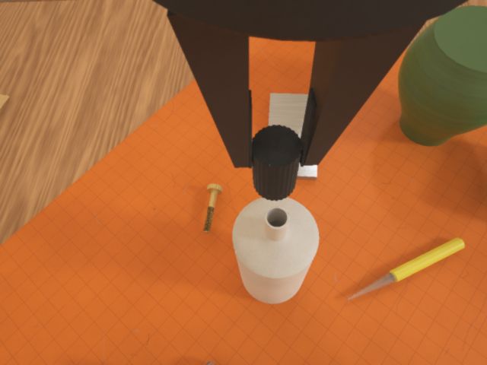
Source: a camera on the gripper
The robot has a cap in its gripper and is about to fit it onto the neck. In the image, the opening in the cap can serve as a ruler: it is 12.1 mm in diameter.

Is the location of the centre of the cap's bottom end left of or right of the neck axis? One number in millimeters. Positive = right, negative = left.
-2.2

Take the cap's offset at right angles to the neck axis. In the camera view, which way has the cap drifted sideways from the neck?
To the left

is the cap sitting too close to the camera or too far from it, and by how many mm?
too far from the camera, 4.0 mm

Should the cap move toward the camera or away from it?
toward
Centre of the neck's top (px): (276, 217)
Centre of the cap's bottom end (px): (274, 181)
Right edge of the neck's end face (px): (289, 218)
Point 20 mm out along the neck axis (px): (278, 198)
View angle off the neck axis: 21.8°
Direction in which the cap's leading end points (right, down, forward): [0.05, 0.46, 0.89]
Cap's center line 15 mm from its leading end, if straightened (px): (275, 161)
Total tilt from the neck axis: 0.0°
